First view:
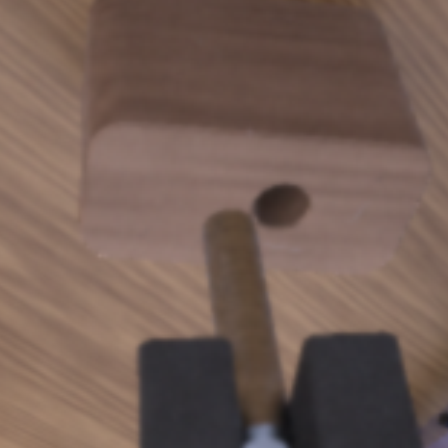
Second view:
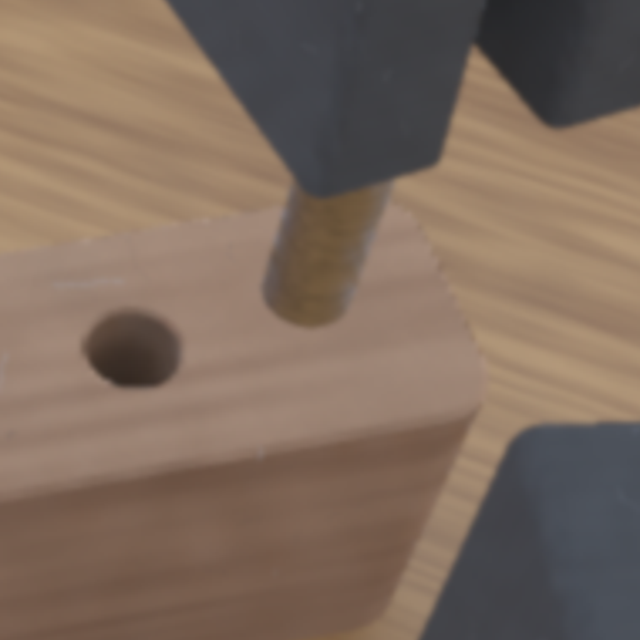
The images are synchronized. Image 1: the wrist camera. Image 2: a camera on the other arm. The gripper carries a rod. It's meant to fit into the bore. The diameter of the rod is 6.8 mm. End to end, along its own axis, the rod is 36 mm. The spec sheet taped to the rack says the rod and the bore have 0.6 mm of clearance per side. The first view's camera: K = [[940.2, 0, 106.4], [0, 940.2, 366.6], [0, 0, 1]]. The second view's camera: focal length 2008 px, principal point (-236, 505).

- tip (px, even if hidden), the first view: (227, 224)
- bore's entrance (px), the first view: (281, 207)
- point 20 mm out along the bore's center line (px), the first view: (301, 311)
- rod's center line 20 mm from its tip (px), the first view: (245, 339)
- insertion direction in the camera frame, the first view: [-0.01, -0.77, 0.64]
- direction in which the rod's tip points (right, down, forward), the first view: [-0.02, -0.75, 0.66]
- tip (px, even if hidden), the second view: (303, 299)
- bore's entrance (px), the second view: (133, 348)
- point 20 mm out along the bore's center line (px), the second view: (165, 187)
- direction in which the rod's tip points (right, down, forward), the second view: [0.03, 0.51, 0.86]
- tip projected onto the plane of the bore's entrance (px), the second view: (276, 389)
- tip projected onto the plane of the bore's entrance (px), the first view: (219, 165)

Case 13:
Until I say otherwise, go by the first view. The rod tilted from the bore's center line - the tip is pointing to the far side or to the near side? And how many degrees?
2 degrees to the far side

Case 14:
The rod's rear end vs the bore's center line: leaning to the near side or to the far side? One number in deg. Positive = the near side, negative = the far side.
2

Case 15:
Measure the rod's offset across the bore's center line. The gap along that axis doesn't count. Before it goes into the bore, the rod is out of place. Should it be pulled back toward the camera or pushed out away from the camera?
Pushed out

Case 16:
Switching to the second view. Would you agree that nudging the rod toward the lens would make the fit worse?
Yes

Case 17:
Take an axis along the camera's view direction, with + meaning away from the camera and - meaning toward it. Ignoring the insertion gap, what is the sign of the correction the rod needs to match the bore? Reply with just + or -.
+
